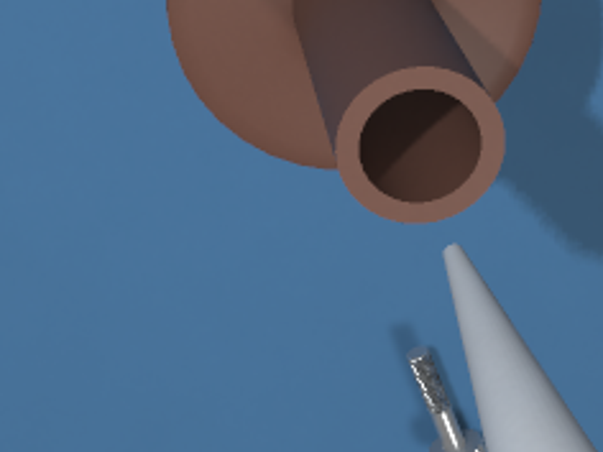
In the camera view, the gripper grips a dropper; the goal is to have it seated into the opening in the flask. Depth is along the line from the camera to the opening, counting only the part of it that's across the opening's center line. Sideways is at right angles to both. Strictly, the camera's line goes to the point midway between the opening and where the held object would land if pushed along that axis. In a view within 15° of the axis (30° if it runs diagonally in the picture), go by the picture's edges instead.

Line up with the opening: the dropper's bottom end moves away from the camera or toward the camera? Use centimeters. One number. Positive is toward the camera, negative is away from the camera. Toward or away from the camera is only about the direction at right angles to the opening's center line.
+0.3
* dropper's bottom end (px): [453, 253]
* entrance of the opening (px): [419, 146]
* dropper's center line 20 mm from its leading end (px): [499, 361]
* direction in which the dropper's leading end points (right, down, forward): [0.04, -0.33, 0.94]
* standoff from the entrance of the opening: 1.8 cm
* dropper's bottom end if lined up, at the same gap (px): [451, 218]
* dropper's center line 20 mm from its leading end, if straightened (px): [499, 361]
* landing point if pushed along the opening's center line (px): [421, 179]
